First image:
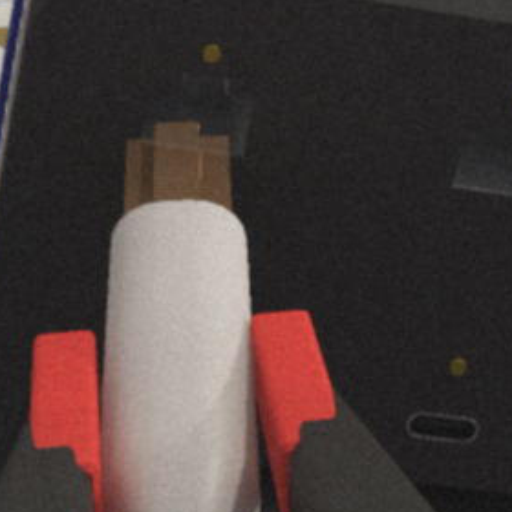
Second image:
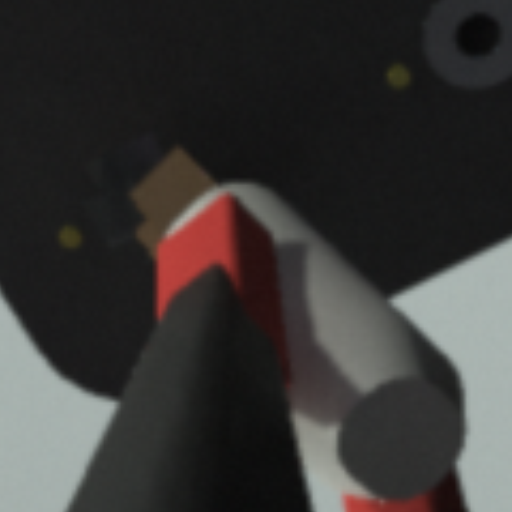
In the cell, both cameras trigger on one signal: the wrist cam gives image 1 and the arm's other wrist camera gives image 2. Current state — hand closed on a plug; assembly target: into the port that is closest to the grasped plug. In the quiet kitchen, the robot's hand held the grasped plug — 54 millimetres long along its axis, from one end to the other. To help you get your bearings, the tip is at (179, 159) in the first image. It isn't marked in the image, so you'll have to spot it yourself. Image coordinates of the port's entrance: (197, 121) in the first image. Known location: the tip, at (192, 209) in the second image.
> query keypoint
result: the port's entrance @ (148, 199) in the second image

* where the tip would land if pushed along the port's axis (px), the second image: (191, 196)
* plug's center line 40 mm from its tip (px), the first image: (178, 426)
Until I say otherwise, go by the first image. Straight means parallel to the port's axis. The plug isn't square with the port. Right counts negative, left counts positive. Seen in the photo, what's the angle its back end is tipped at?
6°
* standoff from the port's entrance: 2.8 mm
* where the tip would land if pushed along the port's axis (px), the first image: (177, 149)
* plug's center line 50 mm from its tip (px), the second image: (379, 416)
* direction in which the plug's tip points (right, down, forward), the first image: [-0.04, -0.46, 0.89]
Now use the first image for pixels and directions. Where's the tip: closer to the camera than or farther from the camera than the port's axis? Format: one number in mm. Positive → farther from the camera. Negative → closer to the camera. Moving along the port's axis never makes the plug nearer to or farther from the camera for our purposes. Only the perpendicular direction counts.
3.0
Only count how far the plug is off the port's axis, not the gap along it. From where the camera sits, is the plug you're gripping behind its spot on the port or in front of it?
Behind
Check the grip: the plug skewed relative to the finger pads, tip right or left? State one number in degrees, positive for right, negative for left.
5
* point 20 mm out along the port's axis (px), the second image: (151, 293)
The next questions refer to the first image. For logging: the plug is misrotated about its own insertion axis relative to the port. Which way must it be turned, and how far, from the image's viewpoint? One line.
clockwise 14 degrees
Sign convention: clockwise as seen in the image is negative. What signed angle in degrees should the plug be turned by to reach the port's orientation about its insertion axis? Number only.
-14
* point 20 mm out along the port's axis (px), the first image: (212, 193)
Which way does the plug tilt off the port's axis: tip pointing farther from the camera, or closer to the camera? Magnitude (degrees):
closer, 14 degrees
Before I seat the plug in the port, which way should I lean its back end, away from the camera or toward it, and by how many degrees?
Toward the camera, by 14 degrees.
